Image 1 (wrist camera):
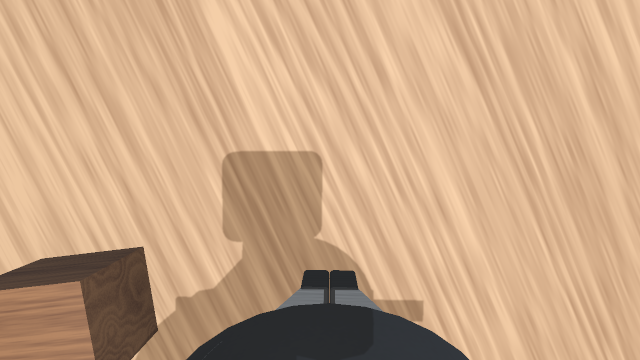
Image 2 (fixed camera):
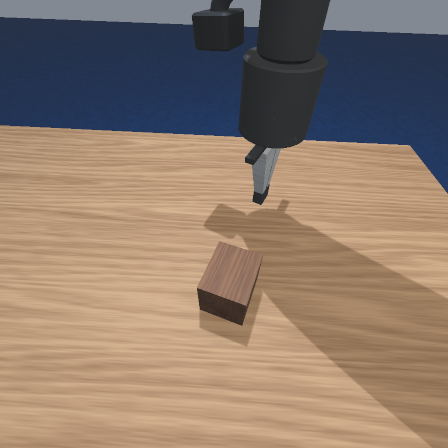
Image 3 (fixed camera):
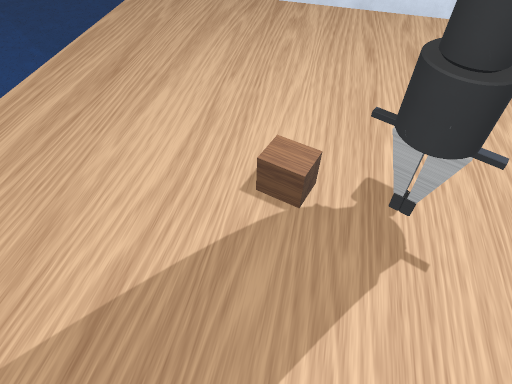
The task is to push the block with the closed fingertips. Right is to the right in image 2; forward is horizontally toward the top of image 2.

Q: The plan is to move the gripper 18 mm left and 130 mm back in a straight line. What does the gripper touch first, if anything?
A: The block
